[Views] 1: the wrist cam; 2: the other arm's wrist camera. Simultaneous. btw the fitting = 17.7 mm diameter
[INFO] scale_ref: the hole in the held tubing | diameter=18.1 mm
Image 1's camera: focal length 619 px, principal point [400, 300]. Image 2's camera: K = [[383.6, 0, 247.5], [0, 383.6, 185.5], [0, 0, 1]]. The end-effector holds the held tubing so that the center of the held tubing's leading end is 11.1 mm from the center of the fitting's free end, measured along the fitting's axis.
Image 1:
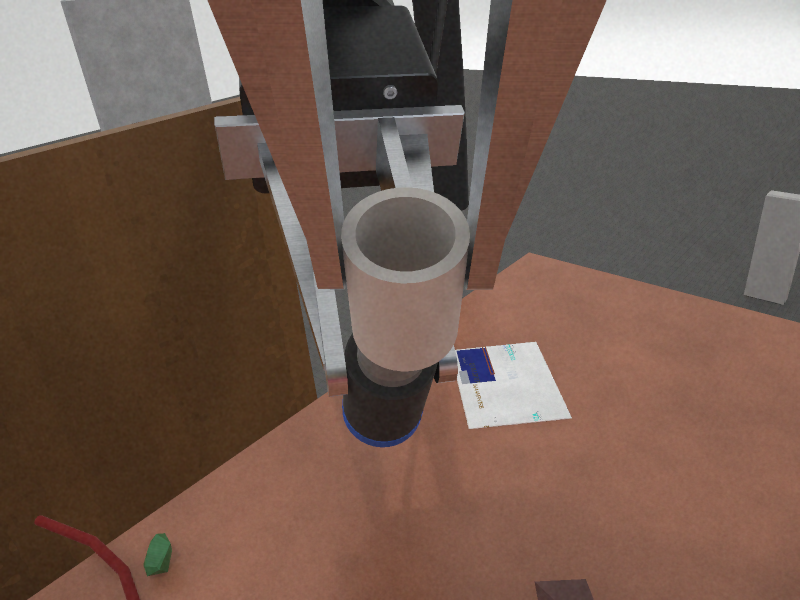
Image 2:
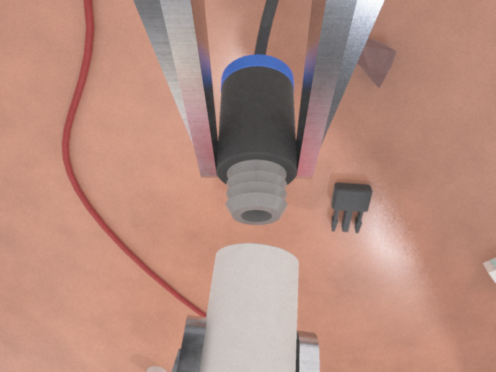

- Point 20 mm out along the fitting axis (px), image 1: [403, 284]
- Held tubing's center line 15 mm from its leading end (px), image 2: [251, 314]
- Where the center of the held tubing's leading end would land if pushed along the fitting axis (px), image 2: [257, 222]
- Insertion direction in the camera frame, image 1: [-0.09, 0.53, 0.85]
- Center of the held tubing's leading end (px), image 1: [405, 325]
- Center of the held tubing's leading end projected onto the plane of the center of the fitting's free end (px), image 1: [400, 349]
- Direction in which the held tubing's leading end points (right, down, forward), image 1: [0.00, 0.59, 0.81]
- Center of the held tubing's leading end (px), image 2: [256, 259]
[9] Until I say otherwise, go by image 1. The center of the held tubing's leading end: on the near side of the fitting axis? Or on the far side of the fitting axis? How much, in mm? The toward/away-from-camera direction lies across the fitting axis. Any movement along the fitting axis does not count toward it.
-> Near side, 4.7 mm
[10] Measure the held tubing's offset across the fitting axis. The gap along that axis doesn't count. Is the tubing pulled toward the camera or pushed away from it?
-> pulled
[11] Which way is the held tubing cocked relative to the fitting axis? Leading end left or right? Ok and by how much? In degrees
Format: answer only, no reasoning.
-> Right, 6 degrees
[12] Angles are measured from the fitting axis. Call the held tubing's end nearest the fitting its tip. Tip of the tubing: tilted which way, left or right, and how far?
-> 6° to the right
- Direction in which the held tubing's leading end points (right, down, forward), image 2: [0.10, -0.84, 0.53]
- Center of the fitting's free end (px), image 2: [256, 216]
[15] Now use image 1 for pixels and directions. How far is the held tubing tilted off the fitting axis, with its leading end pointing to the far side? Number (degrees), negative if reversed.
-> -3
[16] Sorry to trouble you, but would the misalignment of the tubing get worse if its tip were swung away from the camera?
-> No
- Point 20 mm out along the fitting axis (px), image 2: [255, 287]
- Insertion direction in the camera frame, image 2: [0.02, -0.89, 0.46]
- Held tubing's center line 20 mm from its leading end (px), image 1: [405, 268]
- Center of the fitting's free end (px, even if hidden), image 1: [395, 330]
